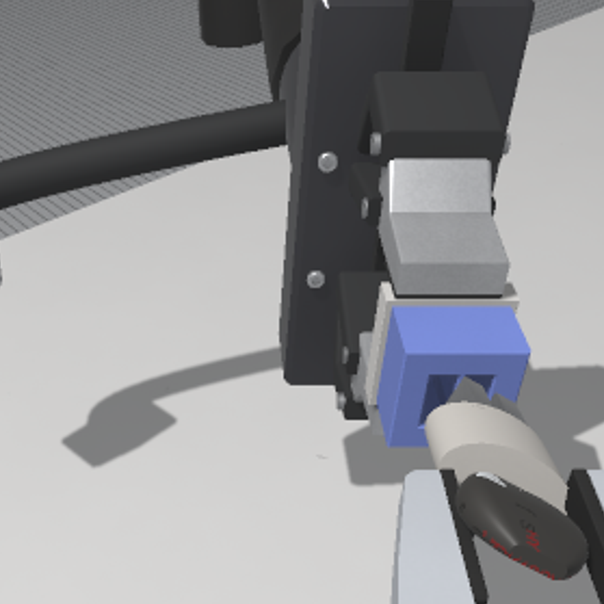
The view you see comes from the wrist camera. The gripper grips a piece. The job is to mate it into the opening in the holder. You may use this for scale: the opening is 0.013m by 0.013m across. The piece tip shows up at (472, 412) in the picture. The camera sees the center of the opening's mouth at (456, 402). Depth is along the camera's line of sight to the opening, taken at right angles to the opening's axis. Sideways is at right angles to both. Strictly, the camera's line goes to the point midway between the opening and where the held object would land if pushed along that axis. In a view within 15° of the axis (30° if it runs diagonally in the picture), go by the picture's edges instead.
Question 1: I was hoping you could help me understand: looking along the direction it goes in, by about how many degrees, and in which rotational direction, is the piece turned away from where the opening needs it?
25° clockwise

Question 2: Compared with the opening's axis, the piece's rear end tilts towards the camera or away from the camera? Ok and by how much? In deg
Towards, 17°

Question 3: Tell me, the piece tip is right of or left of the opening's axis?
Right

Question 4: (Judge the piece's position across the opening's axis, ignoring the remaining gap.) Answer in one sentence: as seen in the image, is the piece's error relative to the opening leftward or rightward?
Its error is rightward.

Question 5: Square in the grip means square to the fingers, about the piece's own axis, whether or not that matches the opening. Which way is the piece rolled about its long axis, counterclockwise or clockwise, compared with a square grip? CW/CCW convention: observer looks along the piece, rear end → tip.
Clockwise

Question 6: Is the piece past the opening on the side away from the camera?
No

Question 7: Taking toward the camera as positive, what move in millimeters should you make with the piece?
-5.0 mm

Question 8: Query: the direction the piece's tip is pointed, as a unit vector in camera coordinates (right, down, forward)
[0.10, -0.45, 0.89]

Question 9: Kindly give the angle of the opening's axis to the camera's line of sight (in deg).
41°

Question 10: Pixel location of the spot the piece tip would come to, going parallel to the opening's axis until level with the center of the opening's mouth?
(461, 380)

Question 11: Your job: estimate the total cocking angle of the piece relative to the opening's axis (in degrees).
17°
